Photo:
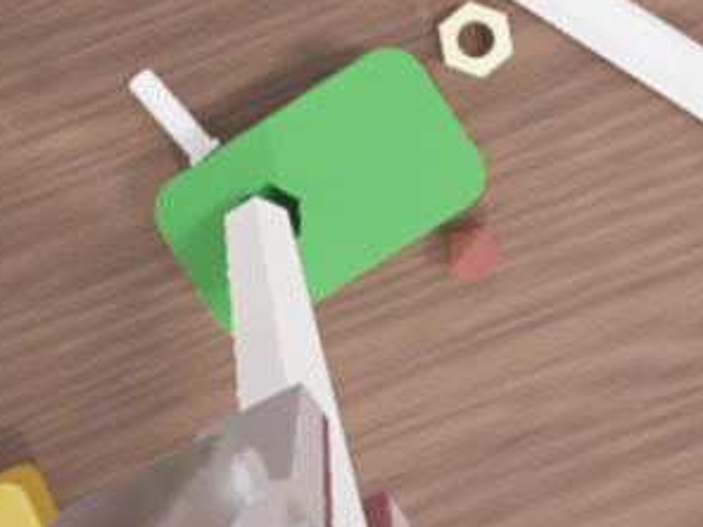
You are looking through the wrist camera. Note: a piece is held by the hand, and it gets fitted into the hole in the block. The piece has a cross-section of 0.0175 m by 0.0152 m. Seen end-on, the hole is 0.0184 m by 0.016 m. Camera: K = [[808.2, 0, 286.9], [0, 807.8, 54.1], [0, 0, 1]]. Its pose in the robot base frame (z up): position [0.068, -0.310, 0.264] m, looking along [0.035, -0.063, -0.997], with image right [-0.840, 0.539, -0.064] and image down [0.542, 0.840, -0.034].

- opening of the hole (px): [270, 217]
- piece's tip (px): [256, 229]
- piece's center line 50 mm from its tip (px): [275, 346]
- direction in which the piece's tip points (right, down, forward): [-0.11, -0.24, 0.96]
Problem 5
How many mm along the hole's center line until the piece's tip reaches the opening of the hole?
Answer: Hard to tell from nearly end-on: probably 0 to 17 mm. A look from the side would settle it.
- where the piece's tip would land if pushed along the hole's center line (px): [259, 224]
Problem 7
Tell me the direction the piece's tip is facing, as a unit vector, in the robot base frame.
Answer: [0.00, -0.32, -0.95]
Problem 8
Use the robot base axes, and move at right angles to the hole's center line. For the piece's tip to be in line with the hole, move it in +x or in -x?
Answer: -x
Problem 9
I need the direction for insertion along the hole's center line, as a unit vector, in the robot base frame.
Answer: [0.00, 0.00, -1.00]
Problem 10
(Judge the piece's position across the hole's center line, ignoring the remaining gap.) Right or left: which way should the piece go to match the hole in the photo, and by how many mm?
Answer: Right, 2.9 mm
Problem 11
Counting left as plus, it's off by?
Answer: 2.9 mm
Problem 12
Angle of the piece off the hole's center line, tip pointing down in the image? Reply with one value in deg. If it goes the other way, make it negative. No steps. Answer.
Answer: -16
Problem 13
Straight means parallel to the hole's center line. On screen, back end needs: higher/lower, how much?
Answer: Higher, 16°
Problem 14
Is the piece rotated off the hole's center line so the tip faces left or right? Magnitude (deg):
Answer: left, 10 degrees
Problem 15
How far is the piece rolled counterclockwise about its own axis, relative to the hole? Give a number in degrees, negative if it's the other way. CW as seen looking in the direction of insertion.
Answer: 0
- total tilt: 19 degrees
